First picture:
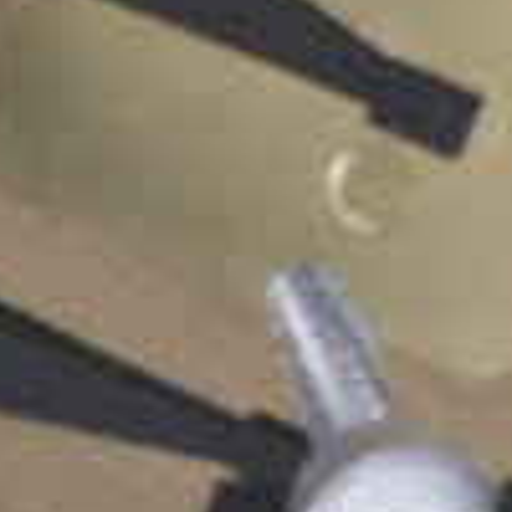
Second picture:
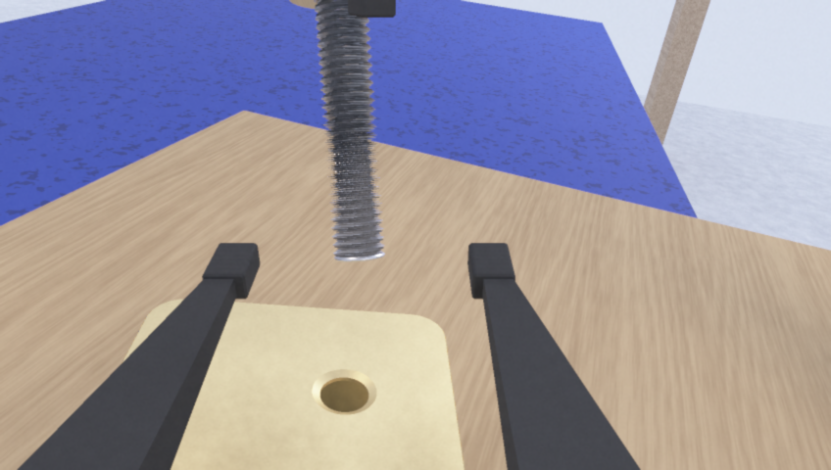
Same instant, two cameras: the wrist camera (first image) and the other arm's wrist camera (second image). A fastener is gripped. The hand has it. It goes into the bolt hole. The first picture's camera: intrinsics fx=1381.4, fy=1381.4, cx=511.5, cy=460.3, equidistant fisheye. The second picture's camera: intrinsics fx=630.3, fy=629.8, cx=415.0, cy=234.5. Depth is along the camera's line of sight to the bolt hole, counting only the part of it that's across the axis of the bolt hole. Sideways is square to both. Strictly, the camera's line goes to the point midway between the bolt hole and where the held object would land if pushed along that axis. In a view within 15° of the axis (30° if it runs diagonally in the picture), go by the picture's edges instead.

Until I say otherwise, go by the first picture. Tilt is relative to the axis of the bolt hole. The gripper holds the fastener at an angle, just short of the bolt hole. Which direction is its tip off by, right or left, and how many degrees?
Left, 21 degrees
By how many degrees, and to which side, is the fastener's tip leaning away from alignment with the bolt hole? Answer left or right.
21 degrees, left
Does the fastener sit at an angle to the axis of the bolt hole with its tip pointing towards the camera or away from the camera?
away
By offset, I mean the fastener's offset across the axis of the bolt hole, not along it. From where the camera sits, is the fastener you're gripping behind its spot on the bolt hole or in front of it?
Behind
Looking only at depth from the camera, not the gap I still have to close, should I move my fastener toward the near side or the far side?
Toward the near side.
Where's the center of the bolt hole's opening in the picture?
(374, 189)
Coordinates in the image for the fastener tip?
(302, 294)
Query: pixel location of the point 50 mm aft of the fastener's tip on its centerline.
(372, 469)
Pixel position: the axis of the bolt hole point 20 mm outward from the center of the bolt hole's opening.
(345, 235)
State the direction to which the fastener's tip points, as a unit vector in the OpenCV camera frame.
[-0.29, -0.51, 0.81]
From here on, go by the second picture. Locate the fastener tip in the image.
(359, 258)
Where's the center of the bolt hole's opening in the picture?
(344, 391)
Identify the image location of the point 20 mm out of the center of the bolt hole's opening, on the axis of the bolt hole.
(350, 330)
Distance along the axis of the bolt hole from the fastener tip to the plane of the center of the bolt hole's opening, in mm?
41.4 mm
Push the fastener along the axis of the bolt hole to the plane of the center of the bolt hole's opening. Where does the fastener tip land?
(346, 393)
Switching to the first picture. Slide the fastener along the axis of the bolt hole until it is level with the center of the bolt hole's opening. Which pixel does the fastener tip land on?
(368, 190)
